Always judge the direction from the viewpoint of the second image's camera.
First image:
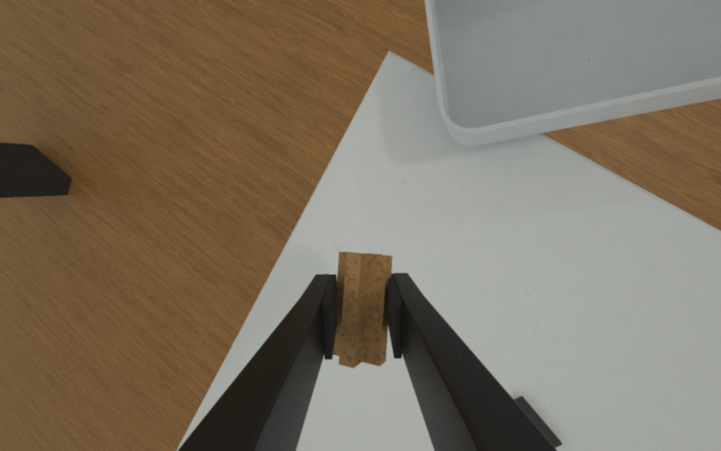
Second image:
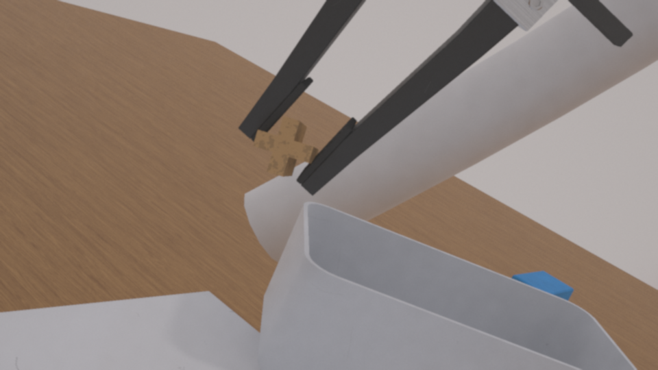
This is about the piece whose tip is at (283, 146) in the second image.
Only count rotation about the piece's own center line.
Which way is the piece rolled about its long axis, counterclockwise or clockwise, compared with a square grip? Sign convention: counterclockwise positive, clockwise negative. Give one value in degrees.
25.6
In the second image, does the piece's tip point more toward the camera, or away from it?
toward
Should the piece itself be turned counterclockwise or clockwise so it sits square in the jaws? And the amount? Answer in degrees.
25.6° clockwise
